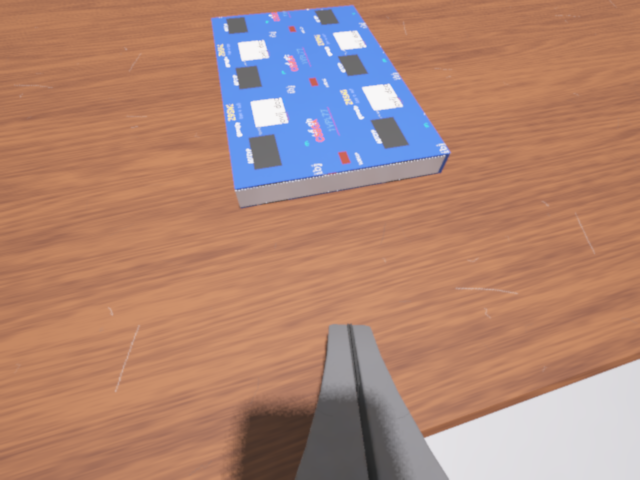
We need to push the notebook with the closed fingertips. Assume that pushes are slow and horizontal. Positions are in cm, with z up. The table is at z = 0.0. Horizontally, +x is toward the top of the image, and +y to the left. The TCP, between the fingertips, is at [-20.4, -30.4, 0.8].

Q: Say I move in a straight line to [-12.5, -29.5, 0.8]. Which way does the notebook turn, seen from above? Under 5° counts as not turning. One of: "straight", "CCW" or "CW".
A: straight

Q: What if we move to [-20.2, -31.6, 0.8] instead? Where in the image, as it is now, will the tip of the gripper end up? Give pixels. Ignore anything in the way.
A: [386, 325]

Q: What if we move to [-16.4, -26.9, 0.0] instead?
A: [252, 235]
